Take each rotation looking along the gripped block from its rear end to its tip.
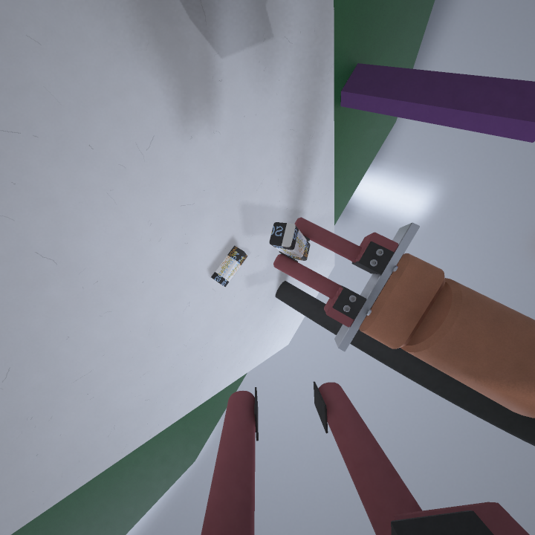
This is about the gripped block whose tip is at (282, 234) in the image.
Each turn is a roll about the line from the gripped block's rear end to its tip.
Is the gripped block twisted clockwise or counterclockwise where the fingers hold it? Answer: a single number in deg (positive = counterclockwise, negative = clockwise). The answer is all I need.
-17
